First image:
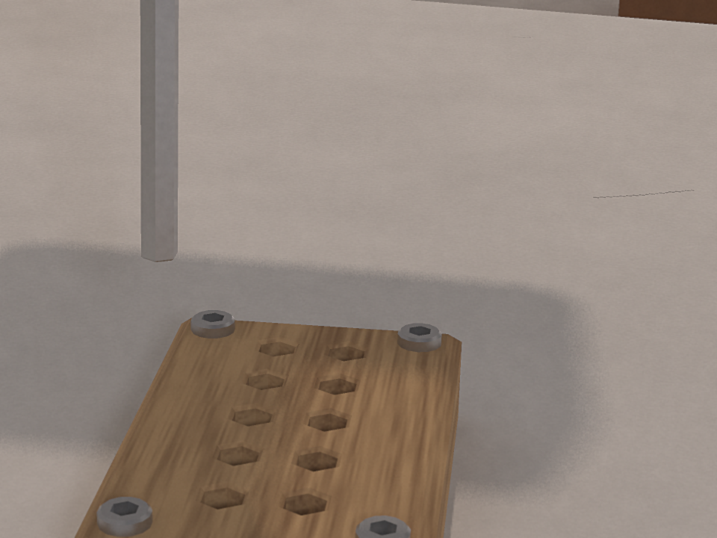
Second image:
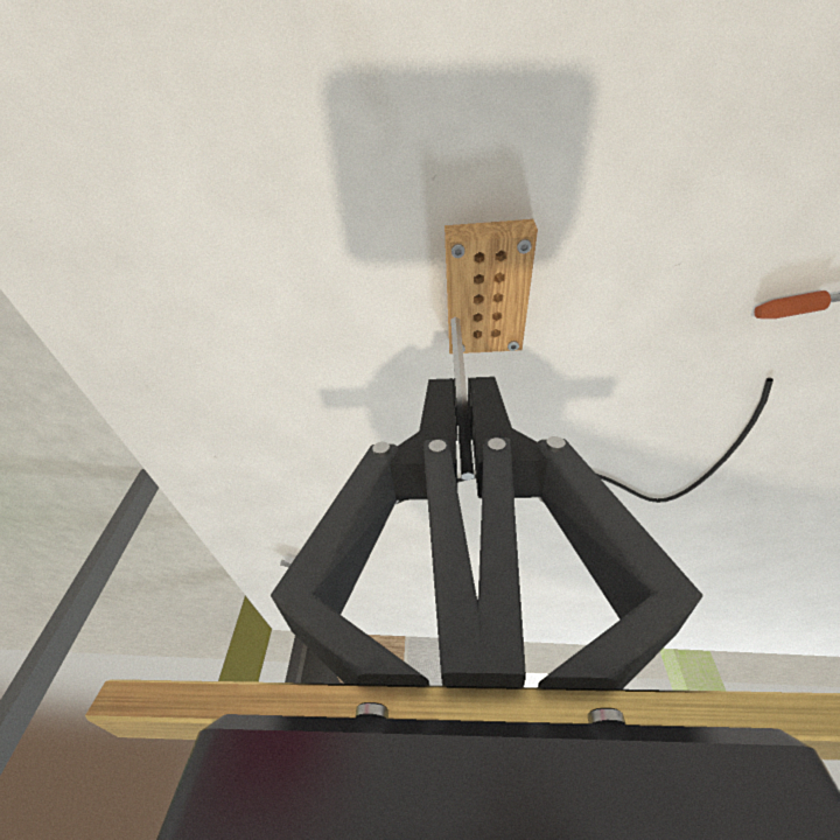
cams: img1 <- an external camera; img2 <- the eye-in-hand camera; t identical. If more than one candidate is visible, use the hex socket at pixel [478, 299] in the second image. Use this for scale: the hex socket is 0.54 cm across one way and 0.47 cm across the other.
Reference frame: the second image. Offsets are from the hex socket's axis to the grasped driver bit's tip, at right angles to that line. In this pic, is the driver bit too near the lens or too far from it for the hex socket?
Too near
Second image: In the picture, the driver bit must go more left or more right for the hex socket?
More right
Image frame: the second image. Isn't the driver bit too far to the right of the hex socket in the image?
No
